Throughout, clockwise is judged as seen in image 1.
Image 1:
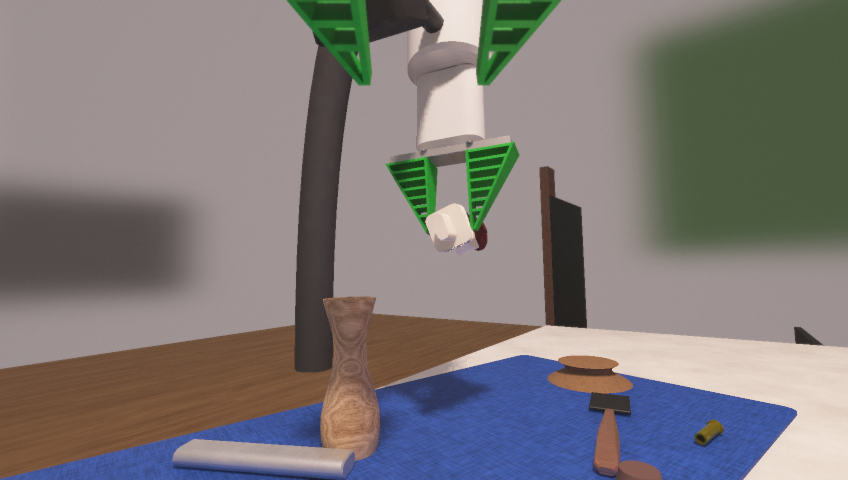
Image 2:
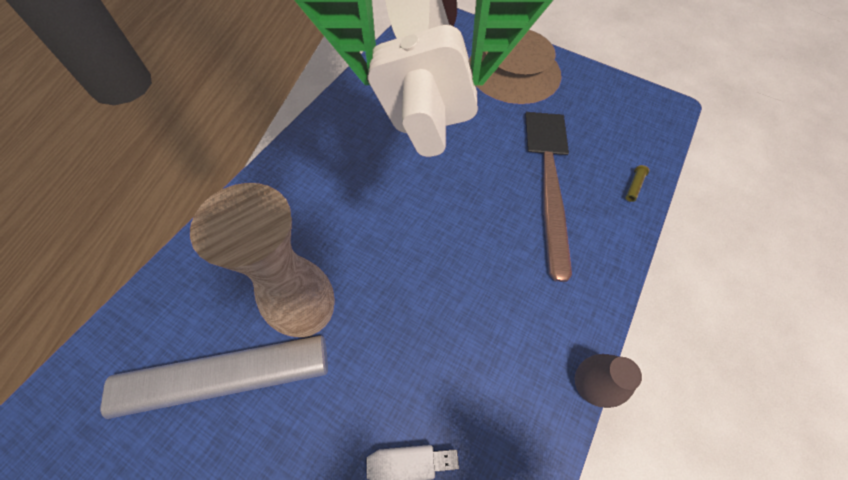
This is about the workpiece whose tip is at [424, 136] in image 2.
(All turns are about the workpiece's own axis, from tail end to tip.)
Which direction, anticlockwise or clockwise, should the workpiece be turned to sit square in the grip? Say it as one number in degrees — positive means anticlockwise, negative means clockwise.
-18.9
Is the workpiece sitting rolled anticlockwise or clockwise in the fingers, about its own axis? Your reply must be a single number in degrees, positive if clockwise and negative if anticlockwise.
-18.9
